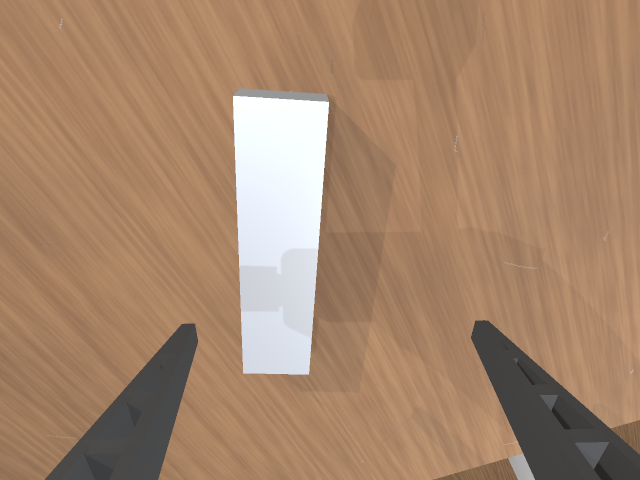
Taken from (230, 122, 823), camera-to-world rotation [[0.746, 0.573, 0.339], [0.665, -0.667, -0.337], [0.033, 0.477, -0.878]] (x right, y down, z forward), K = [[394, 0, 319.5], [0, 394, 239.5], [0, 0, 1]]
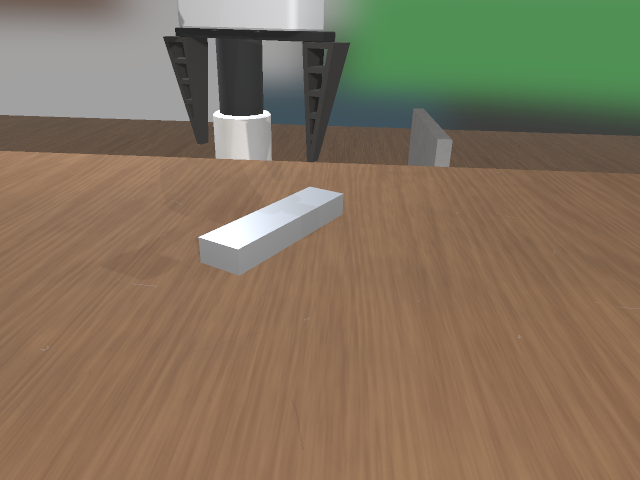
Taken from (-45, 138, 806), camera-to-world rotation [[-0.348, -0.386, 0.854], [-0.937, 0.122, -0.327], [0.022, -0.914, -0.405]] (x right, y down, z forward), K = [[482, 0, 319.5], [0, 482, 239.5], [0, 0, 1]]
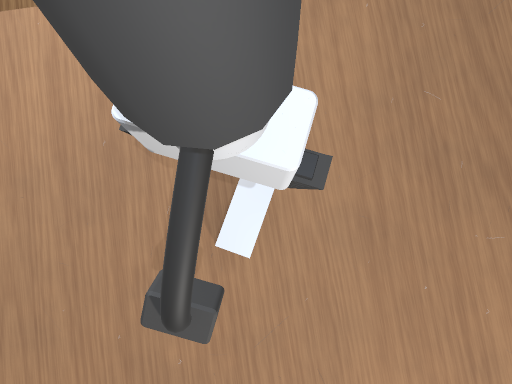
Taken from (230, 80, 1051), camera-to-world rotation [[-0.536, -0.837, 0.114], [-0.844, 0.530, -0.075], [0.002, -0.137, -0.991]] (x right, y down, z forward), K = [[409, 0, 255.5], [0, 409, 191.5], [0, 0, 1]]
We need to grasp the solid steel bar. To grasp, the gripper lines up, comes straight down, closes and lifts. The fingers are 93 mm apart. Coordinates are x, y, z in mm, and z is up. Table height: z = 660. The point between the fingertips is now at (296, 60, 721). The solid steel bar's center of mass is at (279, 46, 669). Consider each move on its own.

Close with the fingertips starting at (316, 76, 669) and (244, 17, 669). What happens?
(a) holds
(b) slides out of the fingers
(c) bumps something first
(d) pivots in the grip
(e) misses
a

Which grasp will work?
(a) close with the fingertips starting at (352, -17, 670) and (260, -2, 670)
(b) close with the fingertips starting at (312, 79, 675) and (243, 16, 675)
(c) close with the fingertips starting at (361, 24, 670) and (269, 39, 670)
(b)

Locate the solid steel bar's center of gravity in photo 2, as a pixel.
(280, 224)

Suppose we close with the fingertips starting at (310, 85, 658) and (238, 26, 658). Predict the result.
A finger hits the table on the way in.

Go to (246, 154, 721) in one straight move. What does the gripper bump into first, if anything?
Nothing

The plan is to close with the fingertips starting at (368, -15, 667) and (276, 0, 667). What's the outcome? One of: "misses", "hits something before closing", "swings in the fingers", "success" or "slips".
slips
